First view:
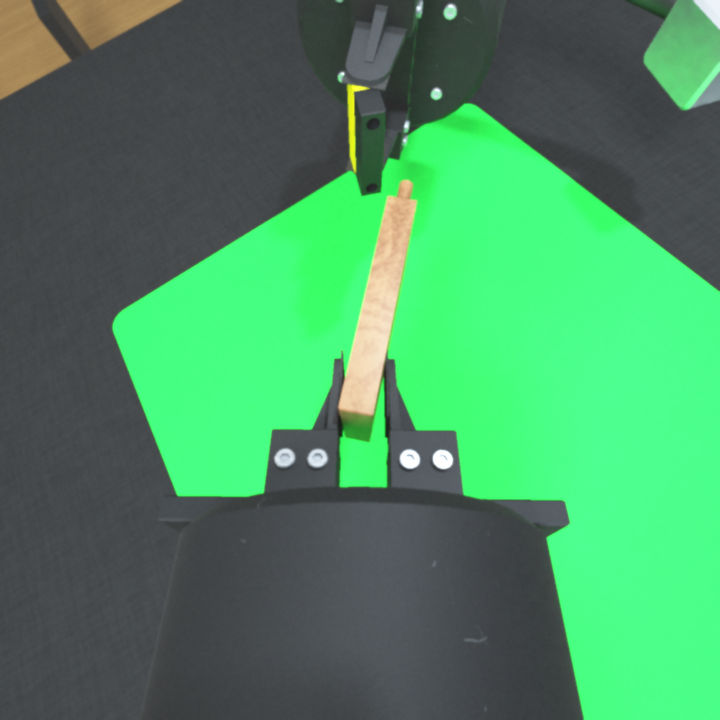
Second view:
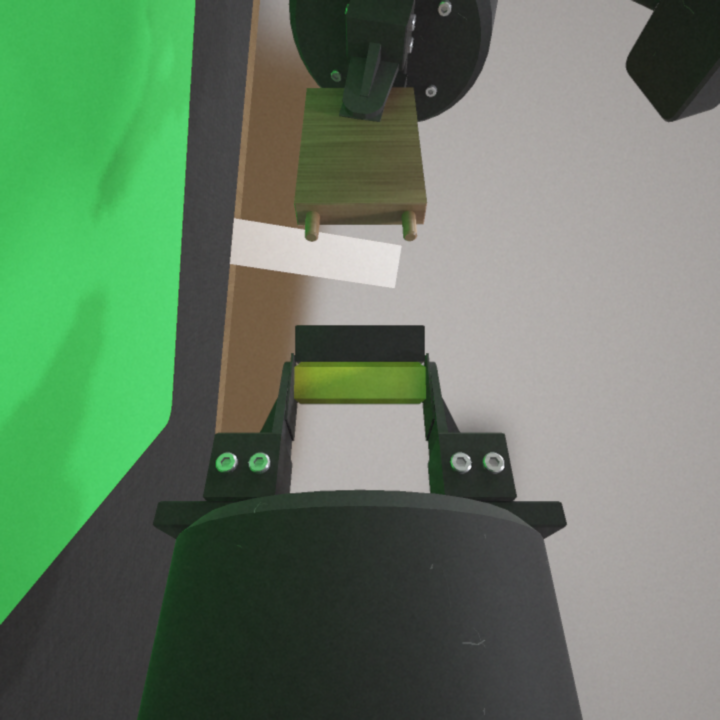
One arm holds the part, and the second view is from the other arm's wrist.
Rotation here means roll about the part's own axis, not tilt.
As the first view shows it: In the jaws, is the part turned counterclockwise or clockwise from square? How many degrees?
0°
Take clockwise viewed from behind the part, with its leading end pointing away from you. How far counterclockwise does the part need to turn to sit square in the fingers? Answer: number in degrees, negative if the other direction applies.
0
